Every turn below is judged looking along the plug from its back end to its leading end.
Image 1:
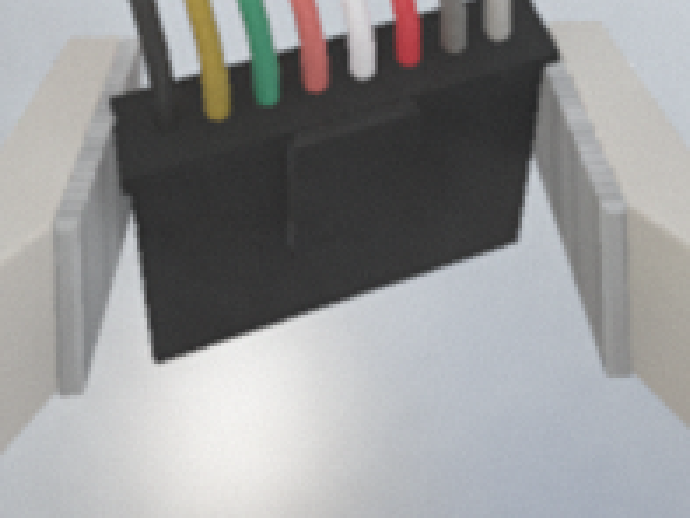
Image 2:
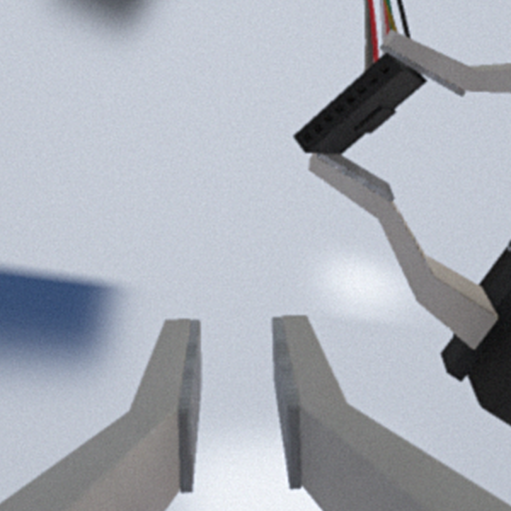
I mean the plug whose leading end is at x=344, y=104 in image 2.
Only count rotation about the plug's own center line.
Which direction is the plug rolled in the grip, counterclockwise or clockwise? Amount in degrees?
Counterclockwise, 16 deg

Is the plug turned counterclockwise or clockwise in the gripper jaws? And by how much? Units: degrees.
Counterclockwise, 16 deg

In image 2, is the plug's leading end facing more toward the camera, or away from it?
Toward
